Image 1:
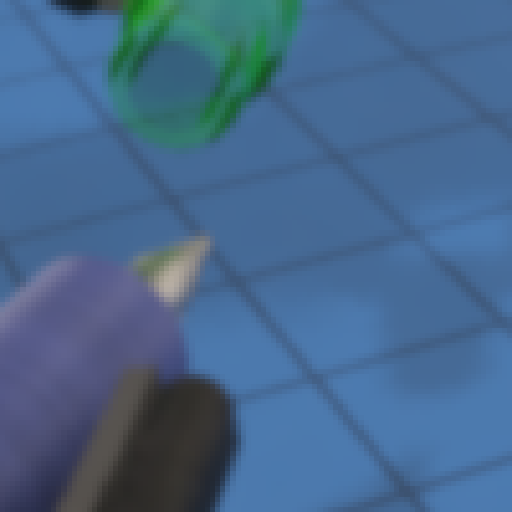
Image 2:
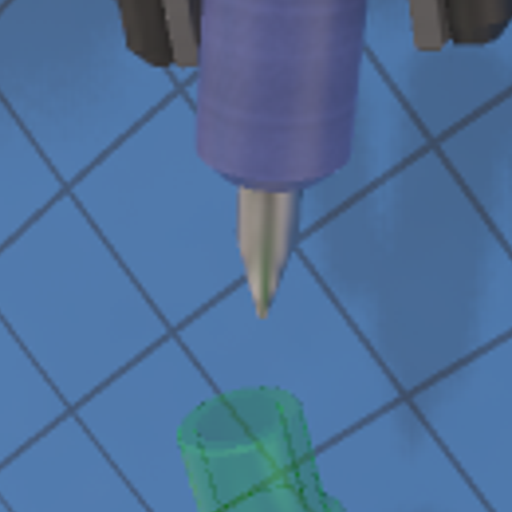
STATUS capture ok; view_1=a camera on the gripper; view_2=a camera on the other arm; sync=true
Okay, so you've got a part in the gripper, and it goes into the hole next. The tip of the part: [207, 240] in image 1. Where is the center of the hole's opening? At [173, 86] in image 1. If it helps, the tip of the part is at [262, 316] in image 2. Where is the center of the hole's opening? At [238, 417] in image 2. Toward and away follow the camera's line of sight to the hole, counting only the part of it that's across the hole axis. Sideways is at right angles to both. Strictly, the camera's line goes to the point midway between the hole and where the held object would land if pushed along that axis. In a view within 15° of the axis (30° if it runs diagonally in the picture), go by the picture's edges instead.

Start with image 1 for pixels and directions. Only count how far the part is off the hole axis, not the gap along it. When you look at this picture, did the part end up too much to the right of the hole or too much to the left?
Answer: right
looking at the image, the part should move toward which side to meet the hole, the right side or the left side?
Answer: the left side
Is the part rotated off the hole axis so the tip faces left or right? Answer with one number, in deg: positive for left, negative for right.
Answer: -13
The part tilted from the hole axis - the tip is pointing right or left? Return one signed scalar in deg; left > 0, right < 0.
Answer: -13
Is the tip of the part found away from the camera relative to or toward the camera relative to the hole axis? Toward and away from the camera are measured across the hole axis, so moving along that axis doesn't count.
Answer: away
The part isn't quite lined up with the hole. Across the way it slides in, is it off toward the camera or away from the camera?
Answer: away
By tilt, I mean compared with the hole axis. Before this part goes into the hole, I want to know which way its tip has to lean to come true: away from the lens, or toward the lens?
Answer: Away from the lens
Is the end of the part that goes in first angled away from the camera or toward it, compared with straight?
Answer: toward
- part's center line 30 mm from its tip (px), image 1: [20, 424]
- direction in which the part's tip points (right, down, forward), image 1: [0.31, -0.43, 0.85]
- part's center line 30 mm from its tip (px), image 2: [284, 14]
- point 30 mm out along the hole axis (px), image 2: [158, 97]
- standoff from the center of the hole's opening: 3.7 mm
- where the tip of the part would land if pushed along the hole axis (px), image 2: [270, 350]
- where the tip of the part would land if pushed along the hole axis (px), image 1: [215, 221]
